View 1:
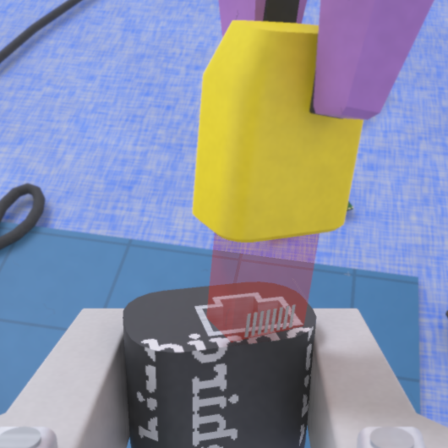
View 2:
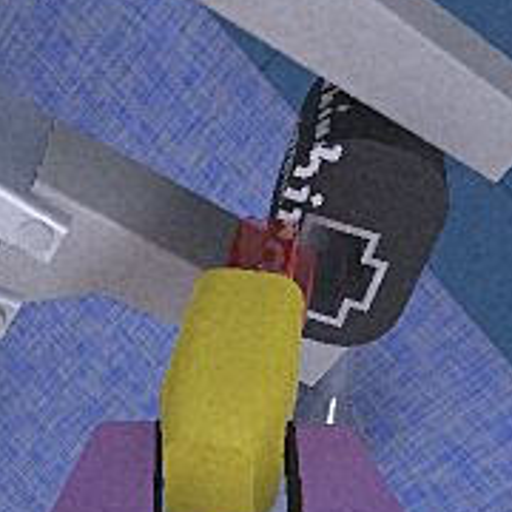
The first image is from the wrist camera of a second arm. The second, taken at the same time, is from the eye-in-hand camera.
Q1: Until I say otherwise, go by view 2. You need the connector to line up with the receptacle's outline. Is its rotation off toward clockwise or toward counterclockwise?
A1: It's off toward counterclockwise.
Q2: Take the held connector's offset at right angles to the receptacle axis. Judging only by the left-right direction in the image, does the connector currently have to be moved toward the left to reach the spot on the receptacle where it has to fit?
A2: No
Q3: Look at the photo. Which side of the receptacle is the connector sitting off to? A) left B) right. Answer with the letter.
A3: A
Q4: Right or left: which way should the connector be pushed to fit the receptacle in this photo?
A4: It should be pushed to the right.
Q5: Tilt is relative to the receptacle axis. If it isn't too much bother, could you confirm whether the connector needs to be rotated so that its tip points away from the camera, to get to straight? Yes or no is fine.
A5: Yes
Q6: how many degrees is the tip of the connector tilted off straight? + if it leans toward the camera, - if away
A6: +4°
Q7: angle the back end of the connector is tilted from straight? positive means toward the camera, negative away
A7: -4°
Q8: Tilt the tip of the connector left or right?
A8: Left
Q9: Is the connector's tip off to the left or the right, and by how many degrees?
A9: The right, 2°
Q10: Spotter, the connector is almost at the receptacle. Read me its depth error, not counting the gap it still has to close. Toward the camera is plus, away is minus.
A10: +3 mm
